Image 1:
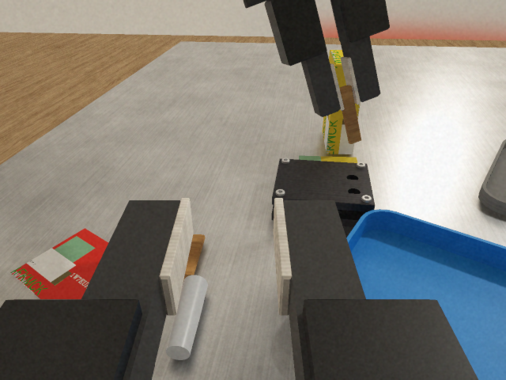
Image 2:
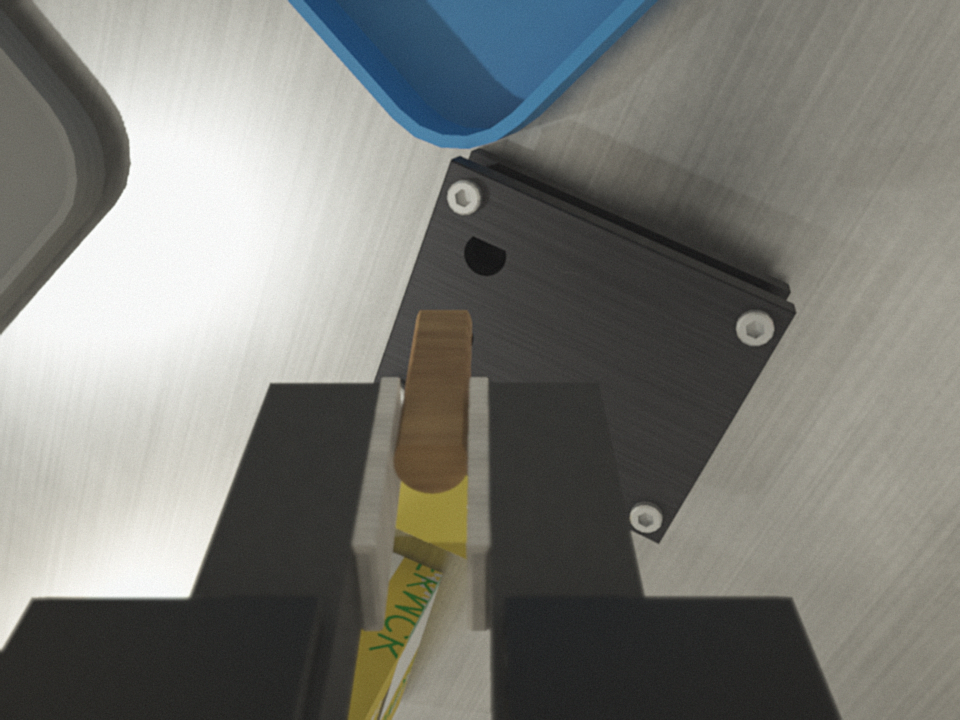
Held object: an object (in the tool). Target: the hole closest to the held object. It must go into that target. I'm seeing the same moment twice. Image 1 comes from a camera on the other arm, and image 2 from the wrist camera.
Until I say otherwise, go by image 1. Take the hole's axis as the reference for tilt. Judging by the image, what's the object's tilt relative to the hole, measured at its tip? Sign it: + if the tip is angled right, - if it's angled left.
17°

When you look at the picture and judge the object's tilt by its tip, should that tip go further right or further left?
The tip should go further left.
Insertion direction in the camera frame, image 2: [0.27, -0.35, 0.90]
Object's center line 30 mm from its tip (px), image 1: (346, 99)

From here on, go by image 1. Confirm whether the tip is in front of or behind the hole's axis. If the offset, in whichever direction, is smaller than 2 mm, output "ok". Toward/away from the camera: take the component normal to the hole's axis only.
ok
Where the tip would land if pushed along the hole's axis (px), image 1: (347, 191)
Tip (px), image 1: (354, 141)
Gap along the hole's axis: 41 mm
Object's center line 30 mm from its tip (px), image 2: (434, 428)

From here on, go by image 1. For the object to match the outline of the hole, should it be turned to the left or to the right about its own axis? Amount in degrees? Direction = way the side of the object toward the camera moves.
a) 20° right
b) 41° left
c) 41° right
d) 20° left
d

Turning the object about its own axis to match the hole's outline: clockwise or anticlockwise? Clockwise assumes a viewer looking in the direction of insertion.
Clockwise
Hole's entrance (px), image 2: (485, 254)
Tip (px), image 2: (444, 324)
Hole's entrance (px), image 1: (354, 191)
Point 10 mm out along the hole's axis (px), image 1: (356, 180)

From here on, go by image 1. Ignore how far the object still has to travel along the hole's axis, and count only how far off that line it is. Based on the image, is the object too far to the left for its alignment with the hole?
Yes
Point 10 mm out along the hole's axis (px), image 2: (471, 267)
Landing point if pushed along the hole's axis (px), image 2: (507, 261)

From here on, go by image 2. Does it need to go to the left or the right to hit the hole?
left

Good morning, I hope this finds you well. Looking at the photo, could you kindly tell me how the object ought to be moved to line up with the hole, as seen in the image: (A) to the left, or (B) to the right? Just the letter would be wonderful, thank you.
A

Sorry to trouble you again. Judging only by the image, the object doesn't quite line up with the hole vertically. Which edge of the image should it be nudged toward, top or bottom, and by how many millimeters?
Top, 1 mm

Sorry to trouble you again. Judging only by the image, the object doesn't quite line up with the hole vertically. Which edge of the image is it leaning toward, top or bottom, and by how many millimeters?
Bottom, 1 mm
